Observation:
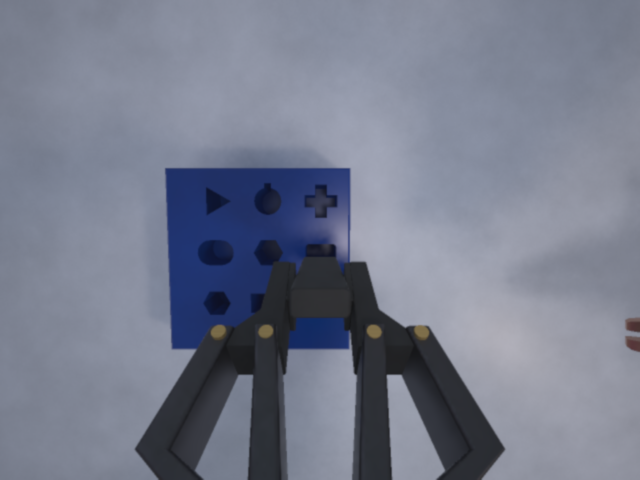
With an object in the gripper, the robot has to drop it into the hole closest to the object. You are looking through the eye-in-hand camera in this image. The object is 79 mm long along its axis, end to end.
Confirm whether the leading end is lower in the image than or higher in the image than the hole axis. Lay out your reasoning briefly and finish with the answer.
Leading end at (319, 265), hole at (320, 252)
Gap along the axis ≈ 39.1 mm
Pushed straight in, it lands at (319, 256)
Its miss has a component of 4.0 px down in the image
Scale that way ≈ 1.41 px/mm
Offset = 4.0 / 1.41 = 2.8 mm
Final answer: lower
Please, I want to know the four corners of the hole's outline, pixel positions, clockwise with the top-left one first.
(305, 243), (336, 243), (336, 261), (305, 261)
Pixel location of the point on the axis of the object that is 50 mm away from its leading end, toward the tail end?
(319, 283)
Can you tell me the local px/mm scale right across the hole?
1.4
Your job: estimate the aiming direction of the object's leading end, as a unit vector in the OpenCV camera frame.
[0.00, -0.07, 1.00]
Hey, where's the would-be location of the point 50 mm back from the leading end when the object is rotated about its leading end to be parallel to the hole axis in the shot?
(320, 283)
